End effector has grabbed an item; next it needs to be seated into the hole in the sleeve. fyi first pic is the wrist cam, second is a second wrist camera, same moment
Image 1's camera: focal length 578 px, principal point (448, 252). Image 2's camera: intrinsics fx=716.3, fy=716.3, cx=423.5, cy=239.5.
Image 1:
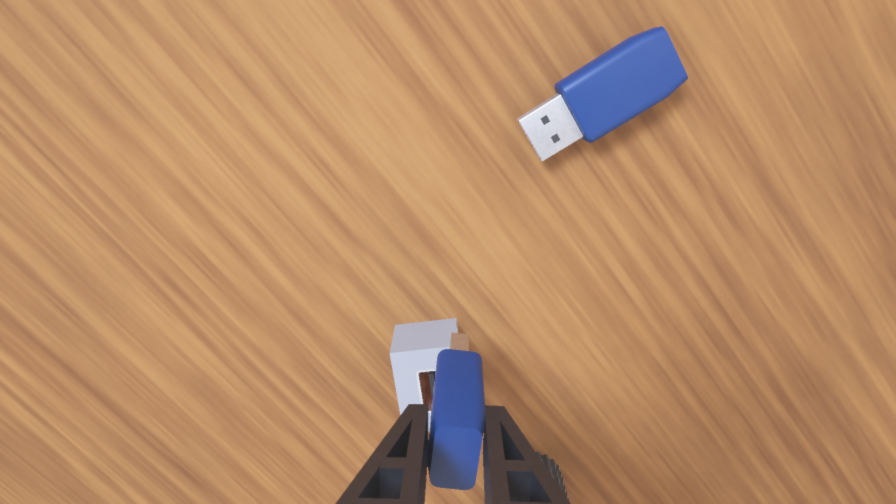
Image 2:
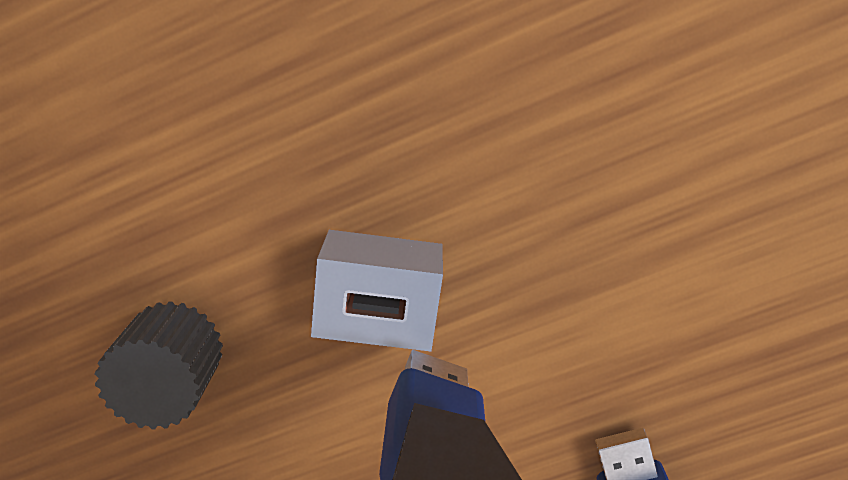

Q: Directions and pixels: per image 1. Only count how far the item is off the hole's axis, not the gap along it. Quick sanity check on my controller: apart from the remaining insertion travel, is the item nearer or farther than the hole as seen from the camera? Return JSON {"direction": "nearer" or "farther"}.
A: {"direction": "nearer"}
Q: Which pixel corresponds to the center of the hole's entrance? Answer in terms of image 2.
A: (375, 306)
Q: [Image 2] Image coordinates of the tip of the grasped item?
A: (436, 367)
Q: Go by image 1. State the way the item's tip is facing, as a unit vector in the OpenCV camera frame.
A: [0.02, -0.33, 0.94]
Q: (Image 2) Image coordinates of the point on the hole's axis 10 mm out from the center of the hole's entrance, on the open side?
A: (371, 329)
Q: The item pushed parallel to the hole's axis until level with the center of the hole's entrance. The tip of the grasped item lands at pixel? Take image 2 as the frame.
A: (436, 351)
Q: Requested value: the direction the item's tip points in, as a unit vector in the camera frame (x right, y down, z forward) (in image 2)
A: [0.02, -0.33, 0.94]
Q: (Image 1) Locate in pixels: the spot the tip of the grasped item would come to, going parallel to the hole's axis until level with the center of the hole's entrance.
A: (456, 342)
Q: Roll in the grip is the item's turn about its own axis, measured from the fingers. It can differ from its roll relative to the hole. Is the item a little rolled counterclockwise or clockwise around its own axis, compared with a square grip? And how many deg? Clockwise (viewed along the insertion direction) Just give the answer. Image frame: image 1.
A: 5.8° clockwise
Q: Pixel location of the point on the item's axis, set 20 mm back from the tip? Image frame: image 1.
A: (456, 400)
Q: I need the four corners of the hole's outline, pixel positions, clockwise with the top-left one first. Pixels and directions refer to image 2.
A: (347, 292), (406, 299), (403, 320), (345, 312)
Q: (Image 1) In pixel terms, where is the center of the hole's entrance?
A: (429, 391)
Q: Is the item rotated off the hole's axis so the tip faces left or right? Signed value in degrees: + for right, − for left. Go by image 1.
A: +1.5
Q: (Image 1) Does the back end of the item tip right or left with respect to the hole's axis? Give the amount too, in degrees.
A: 1.5° left
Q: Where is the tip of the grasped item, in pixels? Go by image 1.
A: (457, 354)
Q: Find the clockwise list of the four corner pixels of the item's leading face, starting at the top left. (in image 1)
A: (450, 331), (469, 333), (463, 375), (445, 373)
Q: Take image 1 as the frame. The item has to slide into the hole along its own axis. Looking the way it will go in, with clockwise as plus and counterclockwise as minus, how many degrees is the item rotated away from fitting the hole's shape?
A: +13.3°
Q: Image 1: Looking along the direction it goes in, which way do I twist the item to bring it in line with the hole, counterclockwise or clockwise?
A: Twist it 13.3° counterclockwise.
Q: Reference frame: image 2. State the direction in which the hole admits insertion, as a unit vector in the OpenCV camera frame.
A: [0.02, -0.36, 0.93]
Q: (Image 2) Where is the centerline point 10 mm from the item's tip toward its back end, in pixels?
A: (435, 394)
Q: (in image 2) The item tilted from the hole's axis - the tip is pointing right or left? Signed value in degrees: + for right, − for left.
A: +0.5
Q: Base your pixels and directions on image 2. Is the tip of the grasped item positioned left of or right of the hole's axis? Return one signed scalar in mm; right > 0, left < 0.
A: +13
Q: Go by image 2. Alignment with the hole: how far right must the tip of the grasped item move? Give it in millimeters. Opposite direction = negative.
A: -13
